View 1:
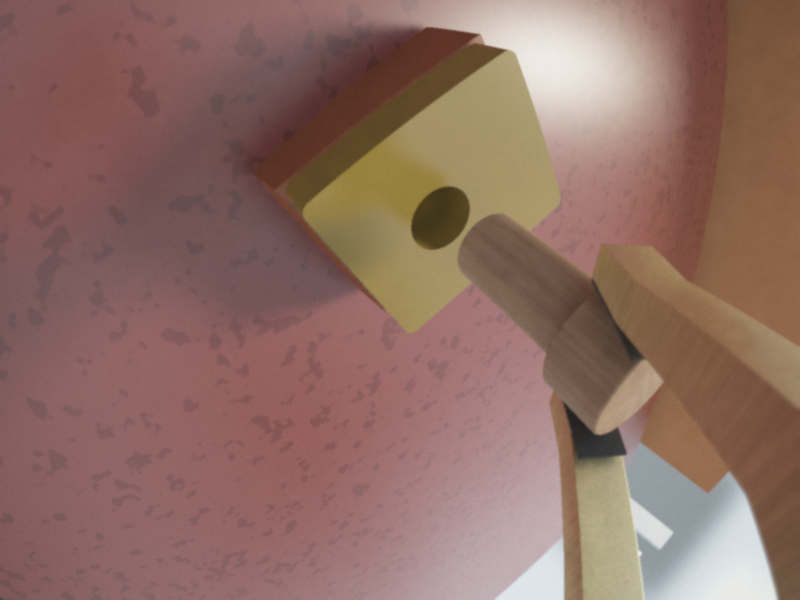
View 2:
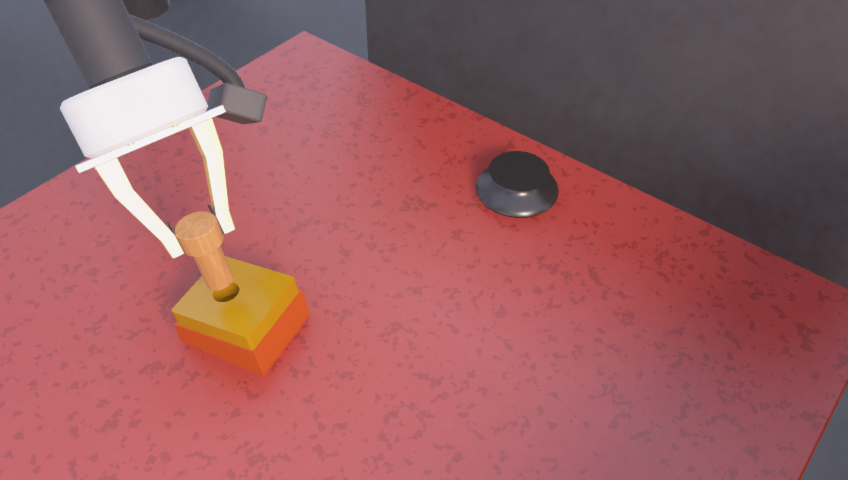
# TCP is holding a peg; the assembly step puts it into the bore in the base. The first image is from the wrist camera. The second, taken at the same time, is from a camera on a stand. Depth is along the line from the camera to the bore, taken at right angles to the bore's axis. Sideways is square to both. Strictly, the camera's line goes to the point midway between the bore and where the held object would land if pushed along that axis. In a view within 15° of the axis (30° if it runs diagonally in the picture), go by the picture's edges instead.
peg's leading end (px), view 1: (488, 247)
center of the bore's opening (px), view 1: (441, 218)
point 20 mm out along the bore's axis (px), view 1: (479, 248)
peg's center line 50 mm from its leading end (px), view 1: (612, 353)
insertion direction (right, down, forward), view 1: [-0.48, -0.55, 0.68]
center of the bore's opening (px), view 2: (226, 292)
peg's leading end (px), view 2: (219, 280)
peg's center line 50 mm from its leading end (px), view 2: (200, 235)
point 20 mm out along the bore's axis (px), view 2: (219, 275)
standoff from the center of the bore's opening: 18.8 mm
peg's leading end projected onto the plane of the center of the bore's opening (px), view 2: (226, 296)
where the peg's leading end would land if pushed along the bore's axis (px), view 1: (452, 220)
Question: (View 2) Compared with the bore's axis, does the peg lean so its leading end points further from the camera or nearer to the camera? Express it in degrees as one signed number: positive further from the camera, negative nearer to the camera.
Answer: -1
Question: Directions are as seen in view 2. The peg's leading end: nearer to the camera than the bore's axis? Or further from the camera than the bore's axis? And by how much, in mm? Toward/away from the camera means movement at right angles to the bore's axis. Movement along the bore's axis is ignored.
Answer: nearer, 4.6 mm
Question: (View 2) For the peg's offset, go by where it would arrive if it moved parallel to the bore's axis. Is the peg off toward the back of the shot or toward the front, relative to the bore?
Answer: Toward the front
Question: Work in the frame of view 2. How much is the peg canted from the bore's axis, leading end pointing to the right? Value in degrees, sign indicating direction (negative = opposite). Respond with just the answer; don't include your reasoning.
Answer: 1
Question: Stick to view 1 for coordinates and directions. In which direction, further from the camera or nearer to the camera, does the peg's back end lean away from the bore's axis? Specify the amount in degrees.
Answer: 0°
